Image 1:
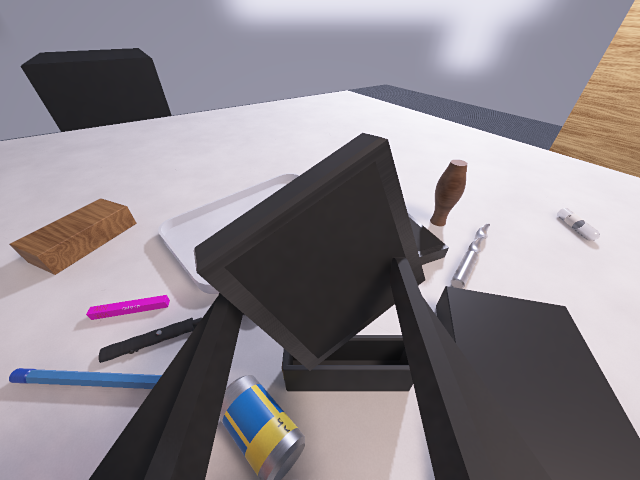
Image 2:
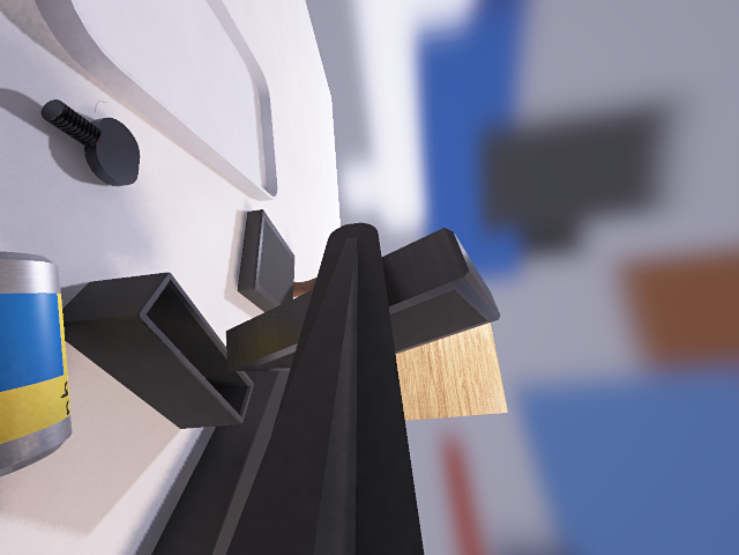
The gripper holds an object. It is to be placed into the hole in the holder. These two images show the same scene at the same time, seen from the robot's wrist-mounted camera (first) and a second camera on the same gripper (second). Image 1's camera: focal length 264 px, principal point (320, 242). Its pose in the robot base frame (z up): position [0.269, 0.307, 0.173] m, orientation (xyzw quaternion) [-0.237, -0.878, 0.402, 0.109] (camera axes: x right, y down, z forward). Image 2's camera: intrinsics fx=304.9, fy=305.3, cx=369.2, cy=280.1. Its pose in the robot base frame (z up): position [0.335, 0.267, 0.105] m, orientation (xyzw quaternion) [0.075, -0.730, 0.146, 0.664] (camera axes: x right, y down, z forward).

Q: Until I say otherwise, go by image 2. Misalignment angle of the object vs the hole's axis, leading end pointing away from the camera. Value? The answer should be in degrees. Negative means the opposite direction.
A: 20.6

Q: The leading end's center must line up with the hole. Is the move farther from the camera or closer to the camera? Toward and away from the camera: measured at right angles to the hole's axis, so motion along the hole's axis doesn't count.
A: Closer

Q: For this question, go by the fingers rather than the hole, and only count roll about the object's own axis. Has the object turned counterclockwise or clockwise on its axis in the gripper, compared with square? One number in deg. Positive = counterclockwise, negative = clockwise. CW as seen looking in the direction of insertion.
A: 28.4

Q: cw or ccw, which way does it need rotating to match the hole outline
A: cw
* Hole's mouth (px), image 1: (350, 351)
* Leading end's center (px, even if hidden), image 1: (362, 316)
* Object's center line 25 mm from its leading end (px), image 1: (344, 286)
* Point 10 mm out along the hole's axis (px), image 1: (351, 342)
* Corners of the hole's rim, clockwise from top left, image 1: (290, 339), (408, 339), (414, 363), (288, 363)
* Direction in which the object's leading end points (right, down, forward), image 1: [0.40, 0.67, 0.62]
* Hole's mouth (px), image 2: (211, 358)
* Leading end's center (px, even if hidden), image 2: (297, 355)
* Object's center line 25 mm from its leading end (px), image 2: (349, 335)
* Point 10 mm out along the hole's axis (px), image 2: (235, 356)
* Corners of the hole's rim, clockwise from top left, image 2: (170, 283), (250, 386), (241, 414), (149, 314)
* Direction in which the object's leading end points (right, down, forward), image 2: [-0.85, 0.38, 0.36]
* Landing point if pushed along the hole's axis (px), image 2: (215, 363)
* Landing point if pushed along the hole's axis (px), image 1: (356, 351)
